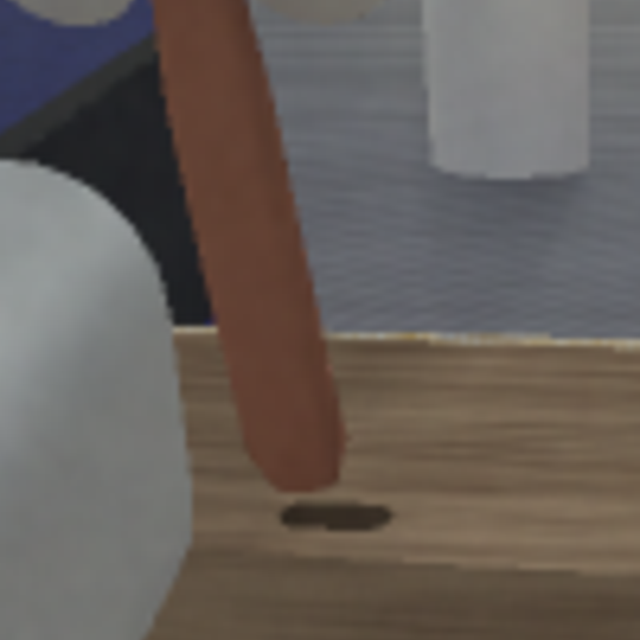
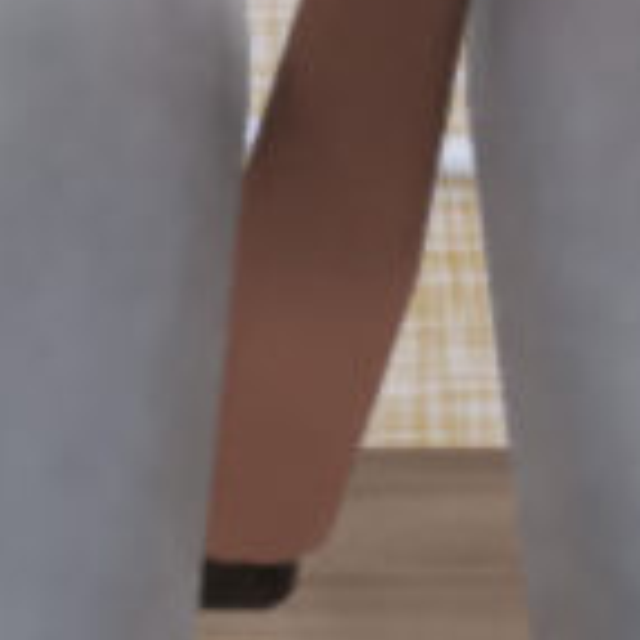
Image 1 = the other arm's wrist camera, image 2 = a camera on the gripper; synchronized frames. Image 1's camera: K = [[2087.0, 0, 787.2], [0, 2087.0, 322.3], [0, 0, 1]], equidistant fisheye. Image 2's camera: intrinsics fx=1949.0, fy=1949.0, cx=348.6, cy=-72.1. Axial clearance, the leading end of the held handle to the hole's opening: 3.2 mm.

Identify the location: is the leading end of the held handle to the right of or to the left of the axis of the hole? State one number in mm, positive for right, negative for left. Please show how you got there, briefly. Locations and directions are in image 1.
Bottom at [306, 486], hole at [335, 516]
Gap along the axis ≈ 3.2 mm
Pushed straight in, it lands at [310, 517]
Its miss has a component of 25.3 px left
Scale that way ≈ 10.76 px/mm
Offset = 25.3 / 10.76 = 2.4 mm
Answer: -2.4
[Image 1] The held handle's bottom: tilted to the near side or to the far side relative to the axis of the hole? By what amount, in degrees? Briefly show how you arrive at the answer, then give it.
If it were straight, the held handle would be seen about 65° from end-on
It's seen about 68° from end-on
Its top leans 68 - 65 = 3° to the far side, so its bottom points to the near side
Answer: 3 deg to the near side
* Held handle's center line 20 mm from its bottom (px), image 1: [258, 281]
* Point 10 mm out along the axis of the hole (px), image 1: [325, 416]
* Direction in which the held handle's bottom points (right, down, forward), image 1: [0.13, 0.93, 0.35]
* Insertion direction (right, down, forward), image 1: [0.00, 0.93, 0.36]
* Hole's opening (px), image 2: [213, 567]
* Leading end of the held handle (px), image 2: [248, 541]
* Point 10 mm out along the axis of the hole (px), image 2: [204, 508]
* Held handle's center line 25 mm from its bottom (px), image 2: [292, 367]
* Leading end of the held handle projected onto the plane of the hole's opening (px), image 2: [250, 560]
